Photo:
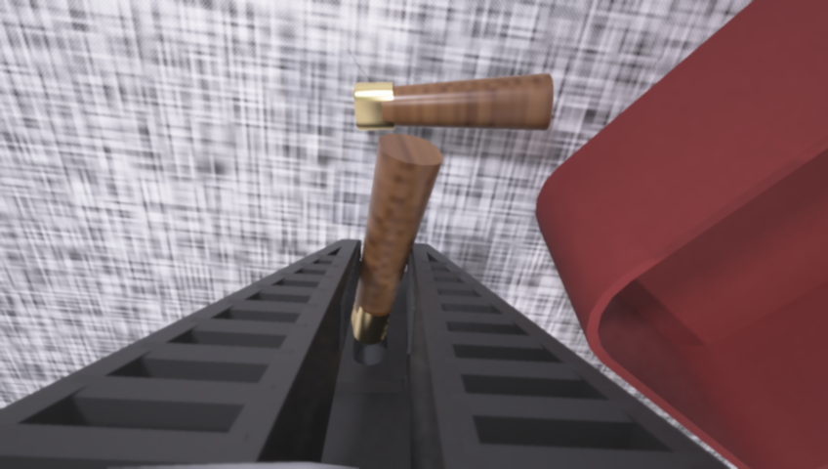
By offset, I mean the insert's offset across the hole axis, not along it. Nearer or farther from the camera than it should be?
nearer

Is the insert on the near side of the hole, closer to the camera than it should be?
Yes

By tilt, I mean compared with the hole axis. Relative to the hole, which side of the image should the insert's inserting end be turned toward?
Right

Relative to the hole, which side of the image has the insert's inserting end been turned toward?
Left

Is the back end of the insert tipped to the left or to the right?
right

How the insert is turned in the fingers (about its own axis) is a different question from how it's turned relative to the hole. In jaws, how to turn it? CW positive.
+12°

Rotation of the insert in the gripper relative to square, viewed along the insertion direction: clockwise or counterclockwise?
Counterclockwise

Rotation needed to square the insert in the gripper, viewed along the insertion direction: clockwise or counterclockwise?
Clockwise

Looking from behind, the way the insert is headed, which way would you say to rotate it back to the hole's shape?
Clockwise.
